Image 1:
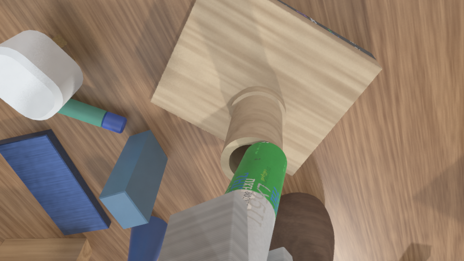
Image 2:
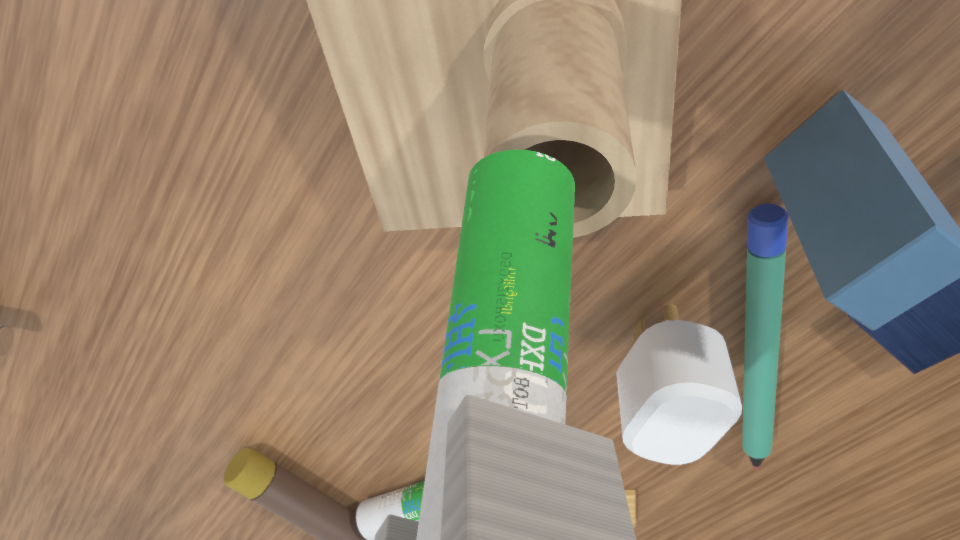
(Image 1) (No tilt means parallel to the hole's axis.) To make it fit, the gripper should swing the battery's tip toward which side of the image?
Left

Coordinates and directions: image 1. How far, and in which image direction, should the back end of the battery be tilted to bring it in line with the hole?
7° to the right

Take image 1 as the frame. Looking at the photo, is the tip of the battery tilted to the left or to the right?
To the right.

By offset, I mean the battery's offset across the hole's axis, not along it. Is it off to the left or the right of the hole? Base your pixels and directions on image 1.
right

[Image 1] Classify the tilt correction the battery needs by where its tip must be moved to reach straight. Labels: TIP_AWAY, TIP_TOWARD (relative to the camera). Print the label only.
TIP_TOWARD

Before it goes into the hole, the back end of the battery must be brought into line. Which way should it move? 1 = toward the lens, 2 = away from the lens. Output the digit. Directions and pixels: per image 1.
2

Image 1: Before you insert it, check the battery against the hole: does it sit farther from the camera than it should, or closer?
Closer
